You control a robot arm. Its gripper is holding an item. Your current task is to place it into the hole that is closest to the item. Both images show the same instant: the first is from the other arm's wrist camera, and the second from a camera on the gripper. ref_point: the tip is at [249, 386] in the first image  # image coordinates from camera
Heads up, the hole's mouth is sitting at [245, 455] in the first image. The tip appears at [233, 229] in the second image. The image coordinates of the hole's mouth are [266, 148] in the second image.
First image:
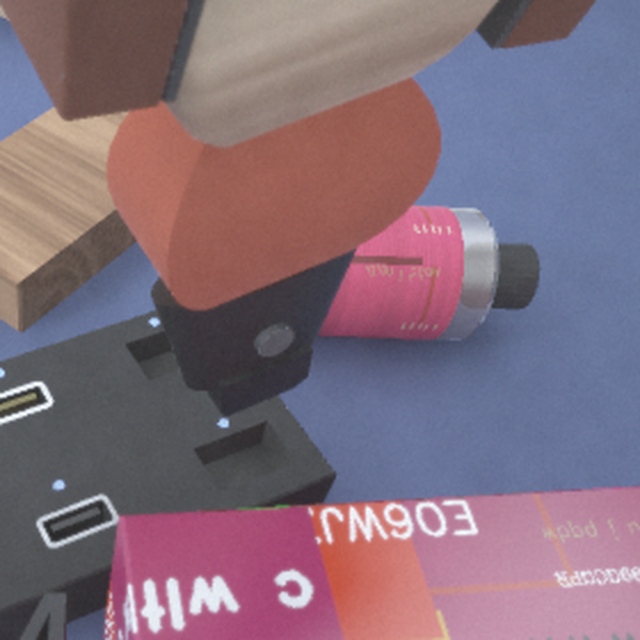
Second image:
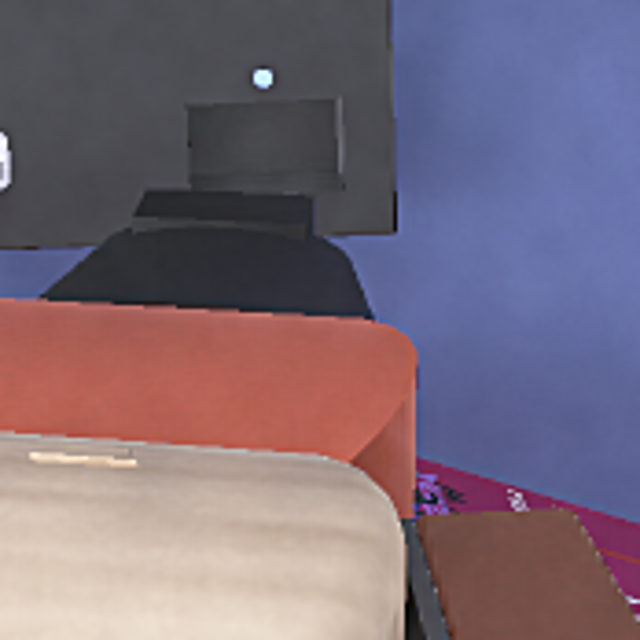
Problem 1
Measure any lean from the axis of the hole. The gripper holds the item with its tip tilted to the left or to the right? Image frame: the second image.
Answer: The tip is tilted to the right.
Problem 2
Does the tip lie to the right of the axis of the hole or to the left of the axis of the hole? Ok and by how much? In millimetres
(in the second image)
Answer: left, 4 mm
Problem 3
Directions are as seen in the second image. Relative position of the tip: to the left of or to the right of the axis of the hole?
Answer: left
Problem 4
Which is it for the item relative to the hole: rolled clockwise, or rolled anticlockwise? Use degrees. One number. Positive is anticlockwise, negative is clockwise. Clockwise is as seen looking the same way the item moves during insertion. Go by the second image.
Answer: -2
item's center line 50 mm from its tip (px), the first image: [270, 152]
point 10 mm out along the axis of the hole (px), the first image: [255, 424]
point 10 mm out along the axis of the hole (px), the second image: [271, 178]
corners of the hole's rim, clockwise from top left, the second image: [186, 105], [342, 98], [345, 192], [191, 198]
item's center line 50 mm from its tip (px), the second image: [150, 480]
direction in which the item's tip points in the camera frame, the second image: [0.18, -0.20, 0.96]
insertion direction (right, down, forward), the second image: [0.03, -0.20, 0.98]
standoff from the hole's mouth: 24 mm
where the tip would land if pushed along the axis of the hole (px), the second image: [226, 152]
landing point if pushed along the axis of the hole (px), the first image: [226, 464]
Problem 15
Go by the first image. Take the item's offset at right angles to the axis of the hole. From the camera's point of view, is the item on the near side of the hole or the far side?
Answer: The near side.
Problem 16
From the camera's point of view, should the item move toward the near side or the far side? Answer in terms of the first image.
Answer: Toward the far side.
